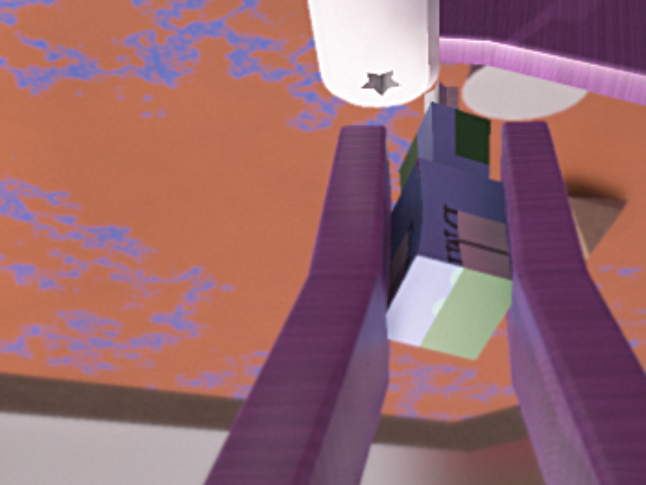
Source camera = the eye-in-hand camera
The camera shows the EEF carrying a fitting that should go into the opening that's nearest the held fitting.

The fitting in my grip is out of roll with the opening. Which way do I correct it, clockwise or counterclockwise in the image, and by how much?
Counterclockwise, by 22°.
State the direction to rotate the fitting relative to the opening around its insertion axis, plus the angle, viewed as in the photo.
counterclockwise, 22°
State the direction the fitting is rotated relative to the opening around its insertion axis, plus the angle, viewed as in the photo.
clockwise, 22°
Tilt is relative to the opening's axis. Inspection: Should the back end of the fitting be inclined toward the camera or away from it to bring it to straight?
The back end should be inclined 17° away from the camera.
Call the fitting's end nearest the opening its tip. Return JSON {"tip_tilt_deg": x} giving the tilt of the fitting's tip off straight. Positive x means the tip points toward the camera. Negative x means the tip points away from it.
{"tip_tilt_deg": -17}
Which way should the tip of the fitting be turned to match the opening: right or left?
Left
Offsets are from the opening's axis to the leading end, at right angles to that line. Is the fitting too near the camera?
No
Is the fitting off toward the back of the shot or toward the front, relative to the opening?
Toward the back
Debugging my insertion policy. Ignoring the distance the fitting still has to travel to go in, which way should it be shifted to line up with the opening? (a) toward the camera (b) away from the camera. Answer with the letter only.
a
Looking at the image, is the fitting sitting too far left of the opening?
No
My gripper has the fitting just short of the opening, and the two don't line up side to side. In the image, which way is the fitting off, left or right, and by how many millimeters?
Right, 9.9 mm
